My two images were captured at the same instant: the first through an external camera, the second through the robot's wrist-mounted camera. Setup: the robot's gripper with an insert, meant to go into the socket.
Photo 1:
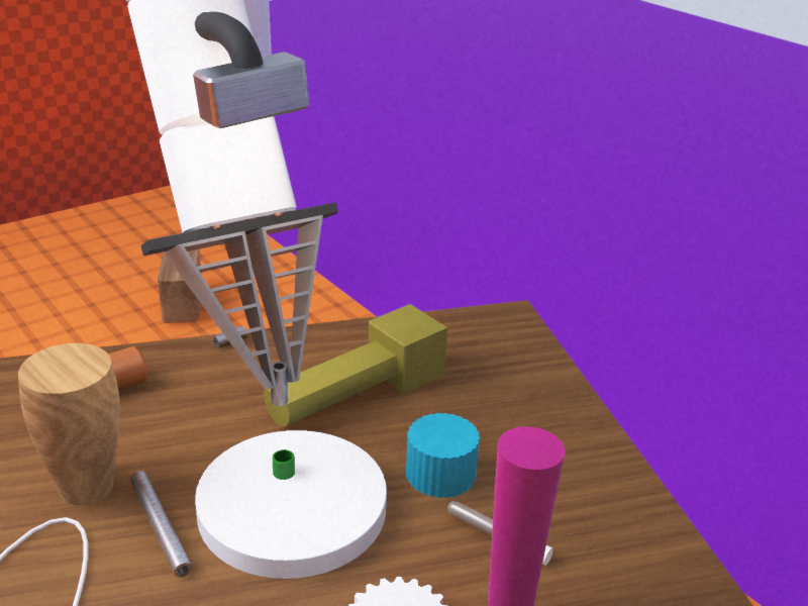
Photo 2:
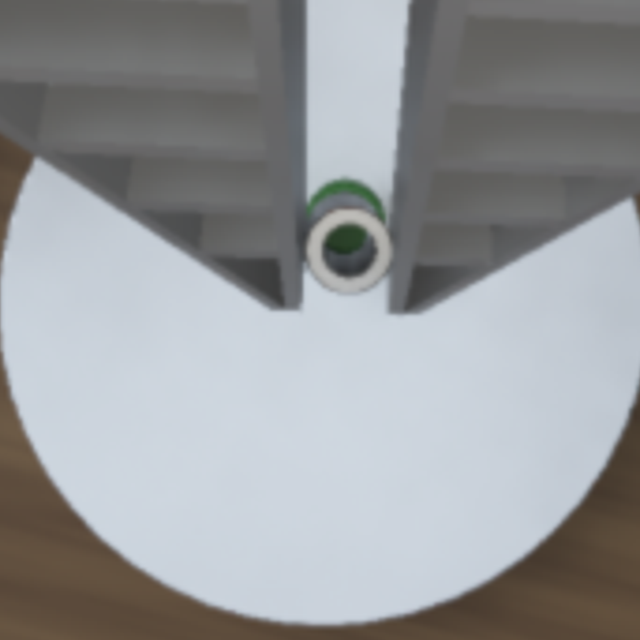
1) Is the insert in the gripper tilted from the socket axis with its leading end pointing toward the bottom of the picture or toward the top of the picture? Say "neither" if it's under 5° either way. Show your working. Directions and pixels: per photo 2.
Leading end at (343, 231)
20 mm back along its center line: (348, 248)
If it were straight, that would be at (342, 250)
The difference has a component of 2.4 px toward the top of the picture
At about 9.37 px/mm, that's 2.4 / 9.37 = 0.3 mm
Its tail end leans asin(0.3 / 20) = 1° that way, so its leading end points toward the bottom of the picture
=> neither

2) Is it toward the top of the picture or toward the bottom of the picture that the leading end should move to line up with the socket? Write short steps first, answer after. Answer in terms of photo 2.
Leading end at (343, 231), socket at (344, 224)
Gap along the axis ≈ 36.1 mm
Pushed straight in, it lands at (345, 206)
Its miss has a component of 18.3 px toward the top of the picture
Scale that way ≈ 6.62 px/mm
Offset = 18.3 / 6.62 = 2.8 mm
=> down

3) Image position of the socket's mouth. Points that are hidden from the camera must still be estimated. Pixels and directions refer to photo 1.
(283, 456)

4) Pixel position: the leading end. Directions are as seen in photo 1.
(279, 401)

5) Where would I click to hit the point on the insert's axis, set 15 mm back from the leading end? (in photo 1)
(279, 377)

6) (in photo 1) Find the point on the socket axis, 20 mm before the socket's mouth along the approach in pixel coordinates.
(282, 427)

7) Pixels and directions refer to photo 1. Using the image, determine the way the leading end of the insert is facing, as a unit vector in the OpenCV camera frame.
[-0.06, 0.87, 0.48]

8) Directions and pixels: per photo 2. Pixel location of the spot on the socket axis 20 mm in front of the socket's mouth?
(343, 239)

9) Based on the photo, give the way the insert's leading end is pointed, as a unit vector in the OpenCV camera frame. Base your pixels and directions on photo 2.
[-0.10, -0.06, 0.99]

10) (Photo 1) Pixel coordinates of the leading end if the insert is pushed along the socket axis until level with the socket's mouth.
(281, 453)
